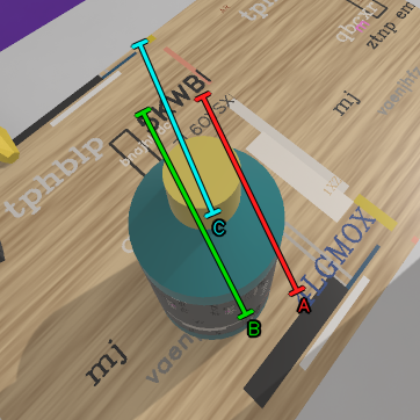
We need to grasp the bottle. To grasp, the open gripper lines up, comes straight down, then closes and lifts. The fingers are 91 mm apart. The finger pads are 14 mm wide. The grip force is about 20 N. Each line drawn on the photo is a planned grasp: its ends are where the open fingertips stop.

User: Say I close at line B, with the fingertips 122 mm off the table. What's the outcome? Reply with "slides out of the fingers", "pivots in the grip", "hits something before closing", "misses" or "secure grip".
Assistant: secure grip
